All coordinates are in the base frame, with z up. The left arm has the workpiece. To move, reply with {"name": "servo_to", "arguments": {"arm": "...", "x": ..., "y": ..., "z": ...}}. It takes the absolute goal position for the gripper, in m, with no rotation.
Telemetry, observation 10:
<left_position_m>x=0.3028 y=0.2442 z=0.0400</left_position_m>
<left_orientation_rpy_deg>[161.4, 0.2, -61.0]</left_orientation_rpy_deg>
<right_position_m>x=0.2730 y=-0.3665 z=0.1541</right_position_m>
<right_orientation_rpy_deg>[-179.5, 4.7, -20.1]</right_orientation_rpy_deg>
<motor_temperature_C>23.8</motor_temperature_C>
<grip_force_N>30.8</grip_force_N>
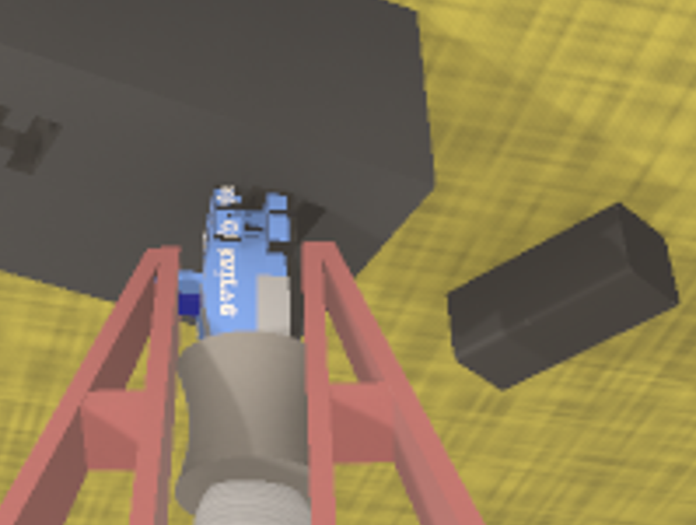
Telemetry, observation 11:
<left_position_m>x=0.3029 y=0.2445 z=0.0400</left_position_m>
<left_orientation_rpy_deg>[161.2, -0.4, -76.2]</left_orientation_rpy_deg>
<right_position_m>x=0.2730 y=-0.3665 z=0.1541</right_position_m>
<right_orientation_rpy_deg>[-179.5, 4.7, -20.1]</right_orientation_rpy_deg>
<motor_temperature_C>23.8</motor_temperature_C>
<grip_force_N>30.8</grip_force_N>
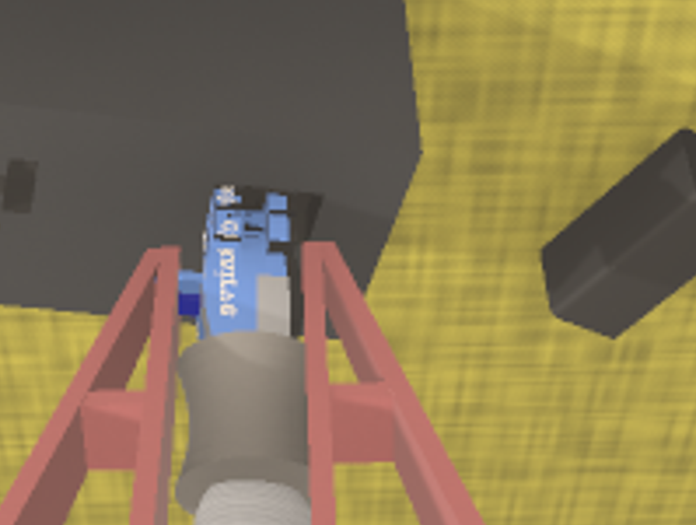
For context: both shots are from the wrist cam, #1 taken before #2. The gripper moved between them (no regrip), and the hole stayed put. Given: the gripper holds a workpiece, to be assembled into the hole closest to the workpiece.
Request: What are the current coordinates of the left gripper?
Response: x=0.3029 y=0.2445 z=0.0400
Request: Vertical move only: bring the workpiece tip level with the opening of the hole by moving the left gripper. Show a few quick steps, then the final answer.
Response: Now at x=0.3029 y=0.2445 z=0.0400
Move by x=0.0000 y=0.0000 z=-0.0004
x: 0.3029 + 0.0000 = 0.3029
y: 0.2445 + 0.0000 = 0.2445
z: 0.0400 - 0.0004 = 0.0396
=> {"name": "servo_to", "arguments": {"arm": "left", "x": 0.3029, "y": 0.2445, "z": 0.0396}}
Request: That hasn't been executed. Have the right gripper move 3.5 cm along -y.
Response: {"name": "servo_to", "arguments": {"arm": "right", "x": 0.2730, "y": -0.4015, "z": 0.1541}}
